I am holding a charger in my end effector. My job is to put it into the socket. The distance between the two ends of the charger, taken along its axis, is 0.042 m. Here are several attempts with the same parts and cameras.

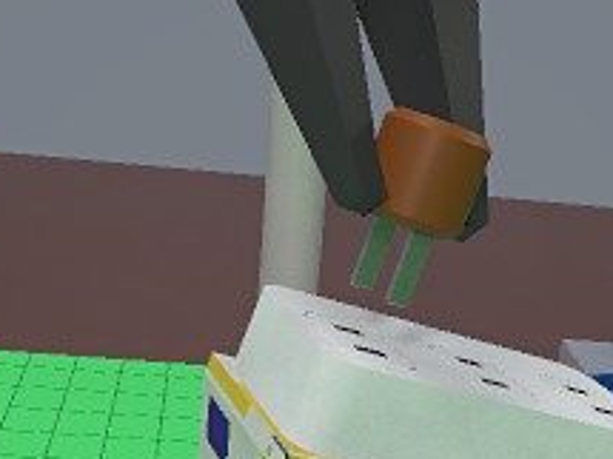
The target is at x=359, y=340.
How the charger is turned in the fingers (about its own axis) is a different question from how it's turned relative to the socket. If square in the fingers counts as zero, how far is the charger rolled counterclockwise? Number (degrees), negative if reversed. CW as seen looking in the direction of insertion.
4
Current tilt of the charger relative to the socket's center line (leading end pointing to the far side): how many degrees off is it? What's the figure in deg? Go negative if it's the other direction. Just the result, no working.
-4
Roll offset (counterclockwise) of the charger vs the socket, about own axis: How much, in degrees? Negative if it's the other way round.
13

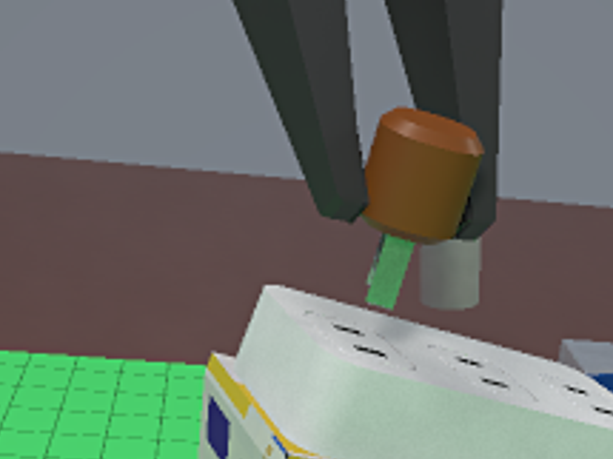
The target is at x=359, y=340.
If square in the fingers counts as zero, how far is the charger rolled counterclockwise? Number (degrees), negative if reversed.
-25
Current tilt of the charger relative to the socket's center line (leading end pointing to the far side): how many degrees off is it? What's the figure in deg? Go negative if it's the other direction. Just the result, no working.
8
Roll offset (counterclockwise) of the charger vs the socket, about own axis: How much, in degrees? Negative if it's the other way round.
-25

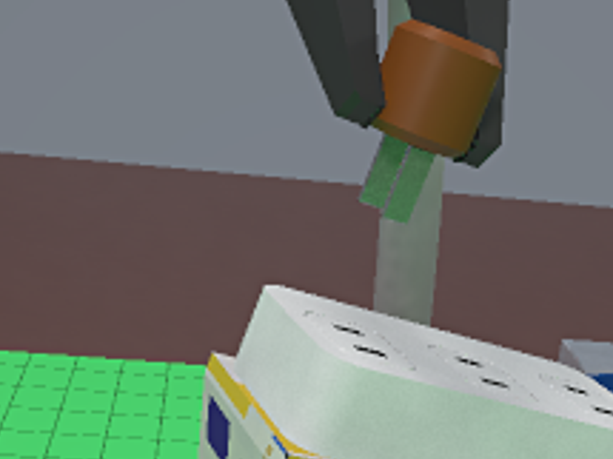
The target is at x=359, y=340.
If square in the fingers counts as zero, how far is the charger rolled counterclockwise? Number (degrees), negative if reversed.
0
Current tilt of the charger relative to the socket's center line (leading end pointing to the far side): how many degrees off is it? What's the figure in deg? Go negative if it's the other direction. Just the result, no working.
0
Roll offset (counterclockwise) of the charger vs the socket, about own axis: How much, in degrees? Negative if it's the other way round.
0

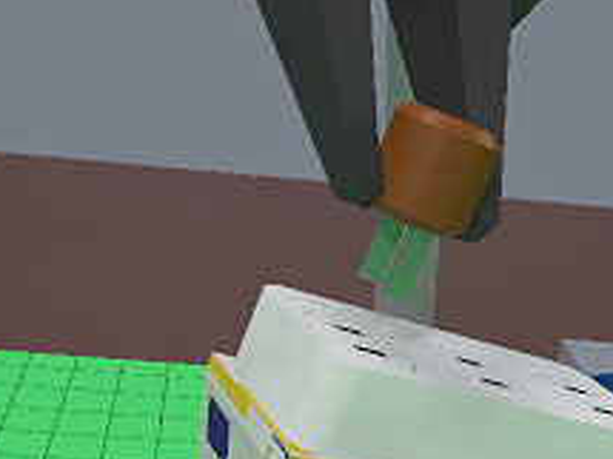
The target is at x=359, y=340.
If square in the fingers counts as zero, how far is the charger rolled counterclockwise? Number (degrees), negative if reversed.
0
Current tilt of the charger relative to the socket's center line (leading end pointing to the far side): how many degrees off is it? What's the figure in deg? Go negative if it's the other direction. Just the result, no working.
0
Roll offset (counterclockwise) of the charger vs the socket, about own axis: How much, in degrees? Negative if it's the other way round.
0

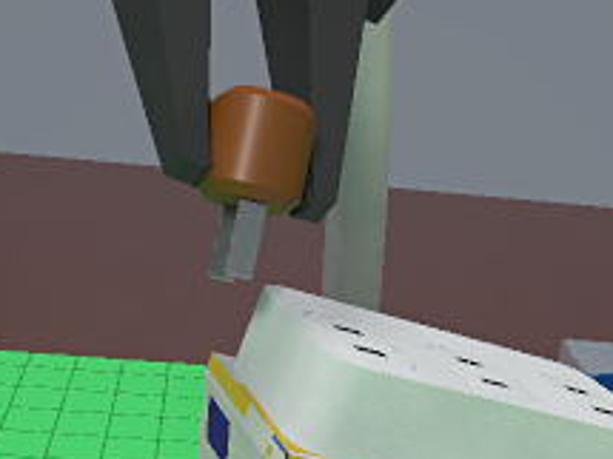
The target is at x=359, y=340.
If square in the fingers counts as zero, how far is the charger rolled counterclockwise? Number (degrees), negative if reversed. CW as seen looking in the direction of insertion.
-8
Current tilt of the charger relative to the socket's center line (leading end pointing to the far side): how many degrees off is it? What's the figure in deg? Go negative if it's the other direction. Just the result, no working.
-19
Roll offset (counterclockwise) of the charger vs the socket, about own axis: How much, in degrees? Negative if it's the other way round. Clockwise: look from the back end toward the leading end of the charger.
-8
